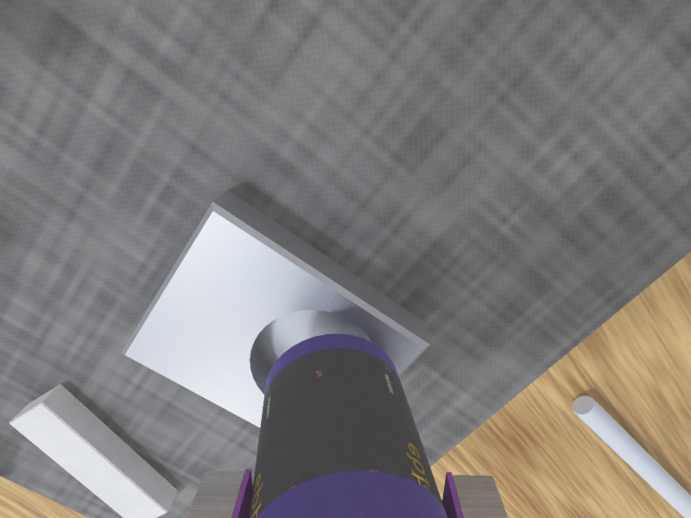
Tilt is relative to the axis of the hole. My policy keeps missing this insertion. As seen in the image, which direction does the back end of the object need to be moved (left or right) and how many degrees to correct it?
Left, 7 degrees

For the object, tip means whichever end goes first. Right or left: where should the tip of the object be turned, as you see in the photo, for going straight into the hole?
right

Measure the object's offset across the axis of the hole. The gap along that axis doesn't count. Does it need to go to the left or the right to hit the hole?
left

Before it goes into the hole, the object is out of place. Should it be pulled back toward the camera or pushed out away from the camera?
Pulled back

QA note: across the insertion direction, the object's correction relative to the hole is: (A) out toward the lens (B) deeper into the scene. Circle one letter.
A
